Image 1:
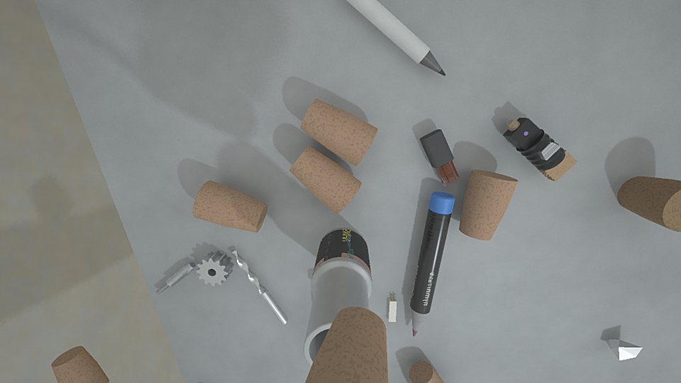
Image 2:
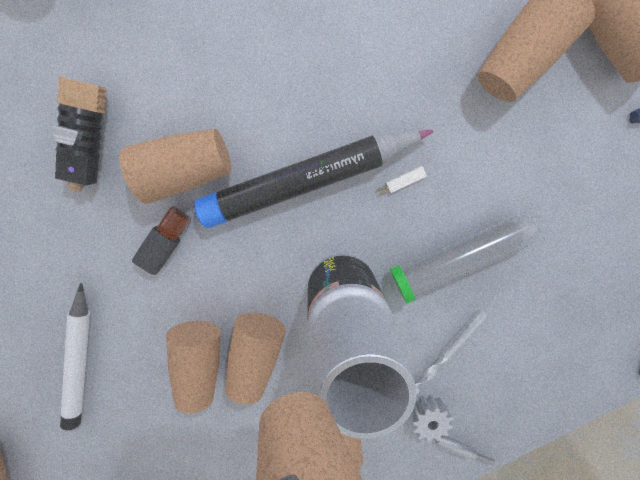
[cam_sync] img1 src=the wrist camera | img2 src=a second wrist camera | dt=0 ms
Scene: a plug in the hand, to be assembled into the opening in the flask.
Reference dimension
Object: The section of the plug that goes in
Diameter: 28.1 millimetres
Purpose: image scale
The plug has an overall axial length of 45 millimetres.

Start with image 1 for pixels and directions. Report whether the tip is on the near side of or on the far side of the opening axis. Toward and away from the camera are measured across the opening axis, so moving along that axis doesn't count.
near side
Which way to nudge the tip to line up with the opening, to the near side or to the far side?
far side
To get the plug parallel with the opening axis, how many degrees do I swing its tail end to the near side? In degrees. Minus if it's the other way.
6.9
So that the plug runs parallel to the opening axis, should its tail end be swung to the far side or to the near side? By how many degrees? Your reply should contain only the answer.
6.9° to the near side
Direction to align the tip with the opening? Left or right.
left
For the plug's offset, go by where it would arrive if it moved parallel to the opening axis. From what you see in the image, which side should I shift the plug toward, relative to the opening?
The left
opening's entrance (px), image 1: [338, 351]
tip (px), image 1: [359, 326]
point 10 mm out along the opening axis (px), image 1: [337, 370]
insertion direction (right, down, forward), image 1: [0.04, -0.29, 0.96]
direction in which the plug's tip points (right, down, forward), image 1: [0.24, -0.39, 0.89]
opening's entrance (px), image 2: [367, 398]
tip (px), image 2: [294, 419]
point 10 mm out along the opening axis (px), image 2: [372, 420]
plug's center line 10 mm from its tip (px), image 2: [300, 447]
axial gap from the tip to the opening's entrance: 8.2 mm
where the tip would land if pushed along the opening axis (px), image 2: [295, 401]
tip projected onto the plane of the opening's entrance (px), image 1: [359, 313]
